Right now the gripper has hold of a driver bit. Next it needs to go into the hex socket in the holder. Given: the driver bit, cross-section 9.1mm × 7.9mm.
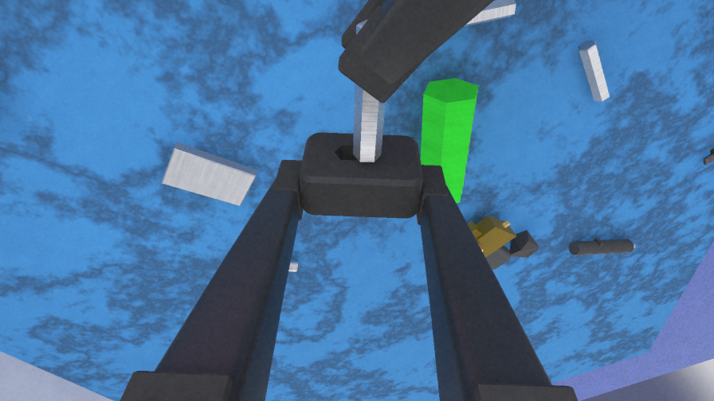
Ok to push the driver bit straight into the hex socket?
No. Shift the driver bit 0.61 cm to the left and 0.49 cm away from the viewer. Then push it straight in.
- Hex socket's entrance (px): x=348, y=152
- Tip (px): x=366, y=156
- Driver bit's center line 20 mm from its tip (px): x=370, y=99
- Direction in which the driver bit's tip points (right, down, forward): [-0.04, 0.75, 0.66]
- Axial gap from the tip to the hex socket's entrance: 0.24 cm
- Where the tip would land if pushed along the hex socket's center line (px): x=366, y=161
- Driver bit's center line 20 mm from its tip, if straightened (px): x=369, y=100
